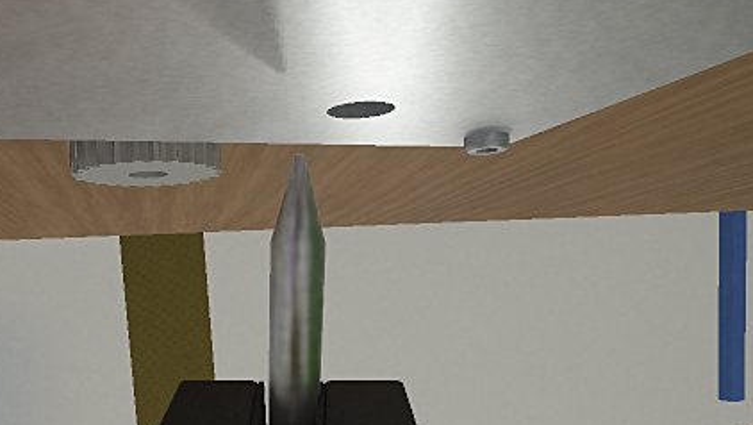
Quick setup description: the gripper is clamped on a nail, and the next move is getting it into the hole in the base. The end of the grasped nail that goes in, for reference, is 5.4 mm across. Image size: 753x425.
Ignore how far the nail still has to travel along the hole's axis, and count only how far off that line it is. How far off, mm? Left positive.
6.0 mm
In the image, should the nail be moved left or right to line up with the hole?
Right
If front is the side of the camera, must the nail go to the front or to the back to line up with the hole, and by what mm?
To the back, 4.6 mm.
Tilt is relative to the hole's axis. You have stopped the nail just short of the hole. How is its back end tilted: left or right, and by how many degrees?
Left, 5.9°
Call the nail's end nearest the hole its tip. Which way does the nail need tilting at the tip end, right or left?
Left
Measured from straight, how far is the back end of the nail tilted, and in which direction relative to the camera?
15.0°, away from the camera
